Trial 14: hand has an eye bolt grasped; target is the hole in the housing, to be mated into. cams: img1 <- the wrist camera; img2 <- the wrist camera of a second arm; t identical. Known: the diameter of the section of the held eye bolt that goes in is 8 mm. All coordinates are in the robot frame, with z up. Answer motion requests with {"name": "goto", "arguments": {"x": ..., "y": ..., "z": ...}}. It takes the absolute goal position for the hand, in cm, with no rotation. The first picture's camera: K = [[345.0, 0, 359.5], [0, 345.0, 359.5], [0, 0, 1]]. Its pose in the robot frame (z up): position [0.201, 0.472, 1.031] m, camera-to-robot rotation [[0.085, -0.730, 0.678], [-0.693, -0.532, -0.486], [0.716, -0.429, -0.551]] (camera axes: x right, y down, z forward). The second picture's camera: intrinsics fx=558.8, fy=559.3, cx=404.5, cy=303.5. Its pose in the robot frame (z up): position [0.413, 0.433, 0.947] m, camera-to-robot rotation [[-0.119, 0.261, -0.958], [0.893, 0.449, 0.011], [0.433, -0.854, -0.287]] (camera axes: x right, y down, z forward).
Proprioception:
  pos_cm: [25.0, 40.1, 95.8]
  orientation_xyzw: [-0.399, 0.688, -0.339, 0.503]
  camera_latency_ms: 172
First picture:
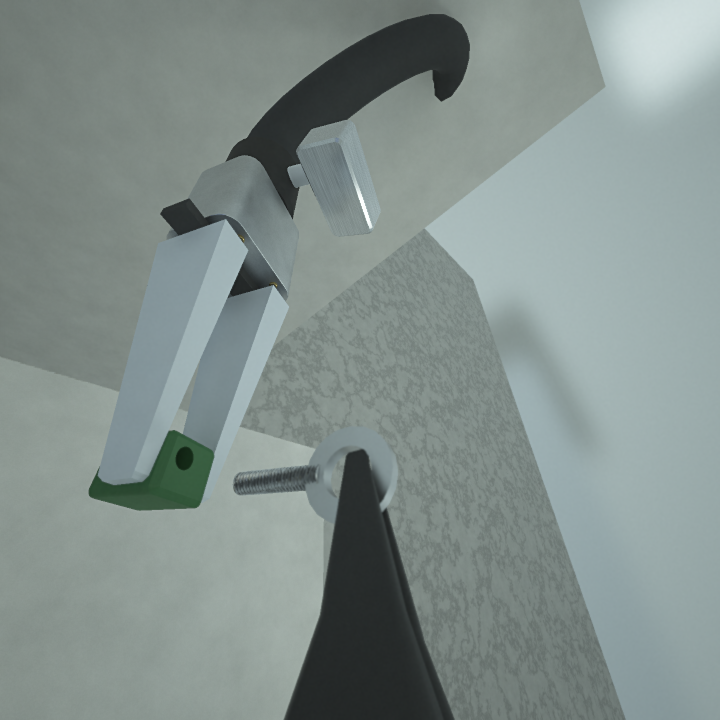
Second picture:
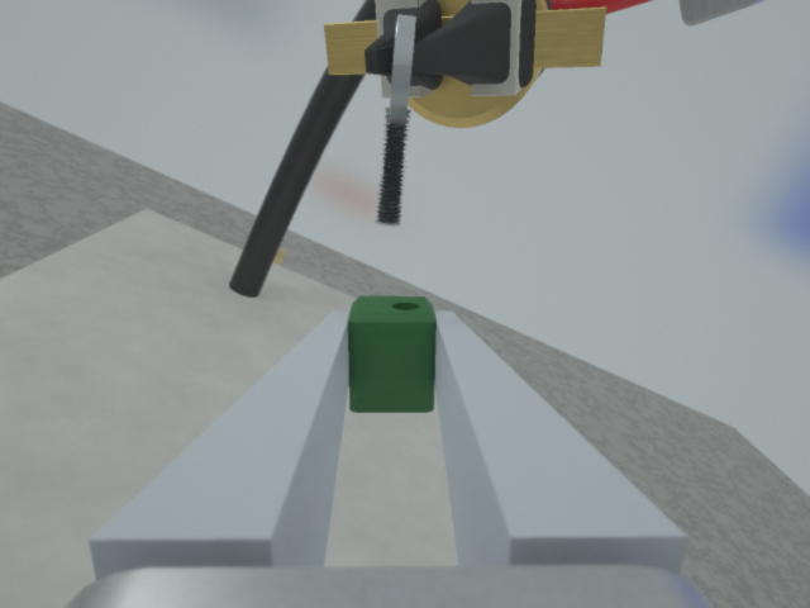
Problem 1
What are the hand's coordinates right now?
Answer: [25.0, 40.1, 95.8]
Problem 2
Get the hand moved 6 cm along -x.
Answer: {"name": "goto", "arguments": {"x": 19.0, "y": 40.1, "z": 95.8}}
